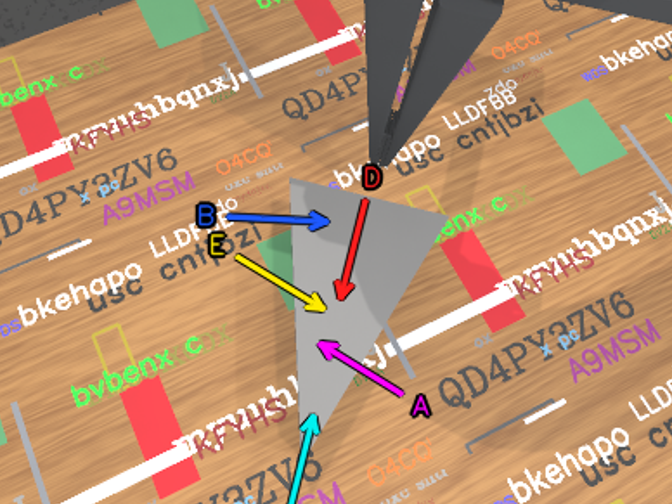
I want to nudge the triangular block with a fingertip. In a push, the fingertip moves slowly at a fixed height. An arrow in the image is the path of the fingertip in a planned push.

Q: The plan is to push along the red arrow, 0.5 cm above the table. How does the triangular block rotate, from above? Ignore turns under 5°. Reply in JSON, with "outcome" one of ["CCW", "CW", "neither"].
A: {"outcome": "neither"}
